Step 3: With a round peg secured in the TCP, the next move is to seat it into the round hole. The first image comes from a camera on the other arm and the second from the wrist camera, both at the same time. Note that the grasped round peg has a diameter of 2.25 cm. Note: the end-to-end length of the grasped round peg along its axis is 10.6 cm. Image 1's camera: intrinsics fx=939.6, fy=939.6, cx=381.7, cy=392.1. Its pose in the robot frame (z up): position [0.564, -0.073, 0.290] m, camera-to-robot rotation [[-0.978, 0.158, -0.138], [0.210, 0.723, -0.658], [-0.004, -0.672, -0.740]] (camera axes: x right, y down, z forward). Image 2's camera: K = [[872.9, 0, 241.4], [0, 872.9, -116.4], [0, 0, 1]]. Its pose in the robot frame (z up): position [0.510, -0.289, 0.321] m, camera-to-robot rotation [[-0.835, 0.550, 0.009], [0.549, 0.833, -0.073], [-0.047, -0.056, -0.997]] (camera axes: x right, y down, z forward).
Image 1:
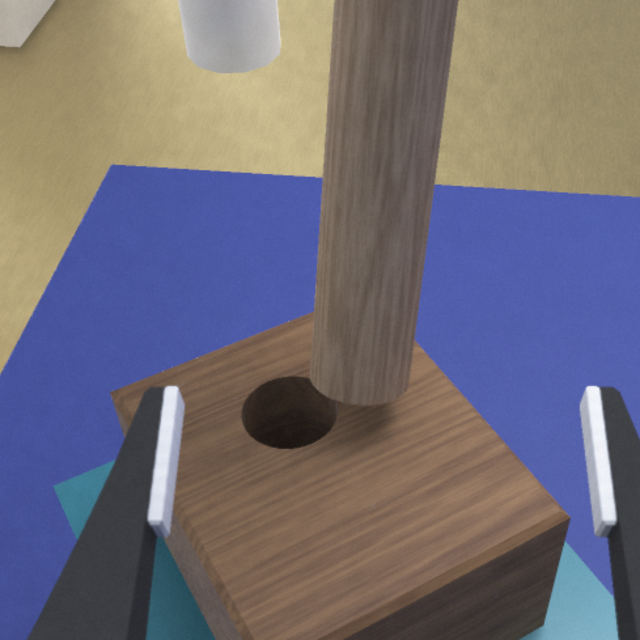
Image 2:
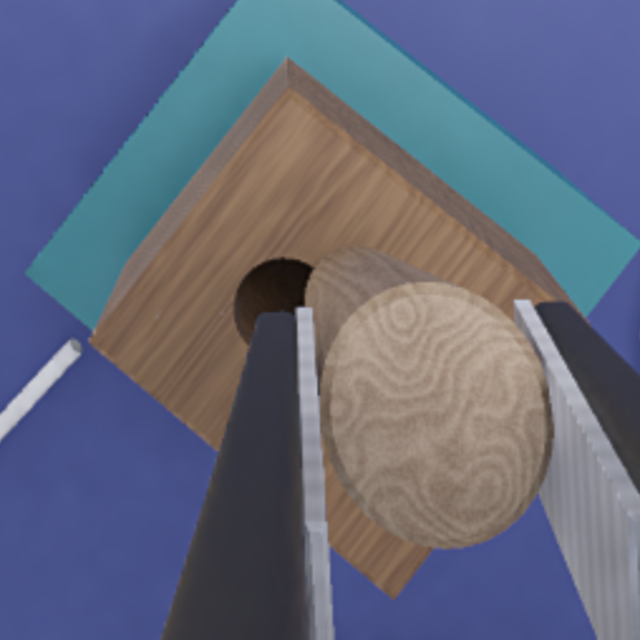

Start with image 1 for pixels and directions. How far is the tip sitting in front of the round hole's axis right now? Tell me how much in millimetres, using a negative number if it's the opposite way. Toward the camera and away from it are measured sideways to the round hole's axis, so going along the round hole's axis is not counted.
1.7
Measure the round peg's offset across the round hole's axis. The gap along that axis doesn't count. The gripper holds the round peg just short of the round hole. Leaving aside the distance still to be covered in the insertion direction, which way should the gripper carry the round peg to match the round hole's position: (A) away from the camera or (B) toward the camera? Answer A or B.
A
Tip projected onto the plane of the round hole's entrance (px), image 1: [360, 411]
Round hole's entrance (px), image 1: [289, 411]
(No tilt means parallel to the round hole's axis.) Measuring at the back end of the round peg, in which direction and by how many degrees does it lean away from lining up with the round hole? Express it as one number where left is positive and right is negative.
-7°
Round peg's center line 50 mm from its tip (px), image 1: [380, 168]
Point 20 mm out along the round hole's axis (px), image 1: [282, 351]
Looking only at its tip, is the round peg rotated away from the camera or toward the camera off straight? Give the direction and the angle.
Toward the camera, 16°
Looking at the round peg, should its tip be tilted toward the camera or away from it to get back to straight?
away
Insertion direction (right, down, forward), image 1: [0.00, 0.67, 0.74]
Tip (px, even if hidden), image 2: [358, 303]
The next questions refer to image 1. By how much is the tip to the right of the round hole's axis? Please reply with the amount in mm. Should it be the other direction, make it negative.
16.5
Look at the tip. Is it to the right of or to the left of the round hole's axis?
Right
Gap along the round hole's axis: 10.1 mm
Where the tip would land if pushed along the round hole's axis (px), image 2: [354, 284]
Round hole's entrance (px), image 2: [284, 310]
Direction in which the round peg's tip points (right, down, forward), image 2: [0.05, 0.35, 0.93]
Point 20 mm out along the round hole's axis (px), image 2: [284, 353]
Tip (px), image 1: [359, 382]
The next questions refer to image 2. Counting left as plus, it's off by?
-16.0 mm
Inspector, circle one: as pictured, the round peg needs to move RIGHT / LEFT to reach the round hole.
Left
